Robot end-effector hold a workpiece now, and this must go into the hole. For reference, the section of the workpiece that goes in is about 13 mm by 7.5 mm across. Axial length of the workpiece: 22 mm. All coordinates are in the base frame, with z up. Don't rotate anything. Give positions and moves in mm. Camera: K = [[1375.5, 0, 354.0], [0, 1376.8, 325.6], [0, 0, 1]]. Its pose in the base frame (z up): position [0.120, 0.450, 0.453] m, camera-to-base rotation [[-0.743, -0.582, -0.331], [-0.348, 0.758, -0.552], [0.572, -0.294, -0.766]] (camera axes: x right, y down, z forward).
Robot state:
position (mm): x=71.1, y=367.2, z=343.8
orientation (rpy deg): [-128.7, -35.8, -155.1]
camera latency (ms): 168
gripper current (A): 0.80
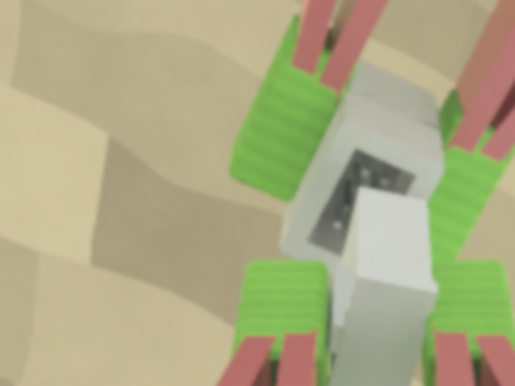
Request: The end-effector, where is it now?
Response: x=71.1, y=367.2, z=343.8
